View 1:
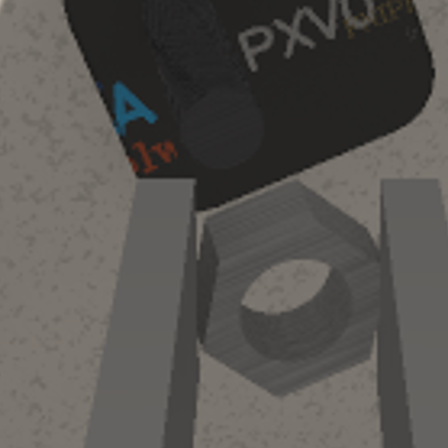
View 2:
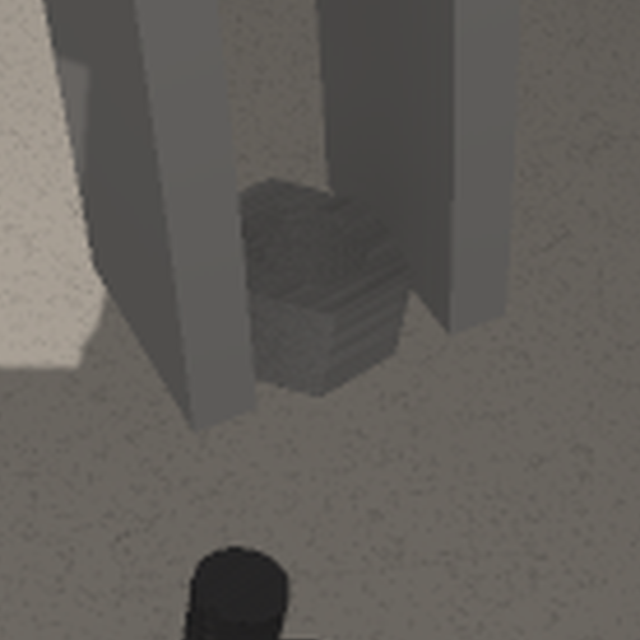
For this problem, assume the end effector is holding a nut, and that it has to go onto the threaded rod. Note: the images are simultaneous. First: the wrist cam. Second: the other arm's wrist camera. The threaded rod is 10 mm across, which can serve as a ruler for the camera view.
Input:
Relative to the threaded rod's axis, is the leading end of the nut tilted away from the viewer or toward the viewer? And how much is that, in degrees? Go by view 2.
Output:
0.3 degrees away
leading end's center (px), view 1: (278, 264)
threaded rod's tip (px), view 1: (224, 131)
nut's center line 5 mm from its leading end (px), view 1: (288, 291)
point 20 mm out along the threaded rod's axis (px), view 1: (256, 212)
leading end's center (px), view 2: (288, 325)
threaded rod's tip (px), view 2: (242, 581)
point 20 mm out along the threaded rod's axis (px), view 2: (271, 427)
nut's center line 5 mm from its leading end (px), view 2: (296, 278)
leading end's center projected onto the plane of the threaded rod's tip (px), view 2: (241, 579)
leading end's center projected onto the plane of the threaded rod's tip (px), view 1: (224, 129)
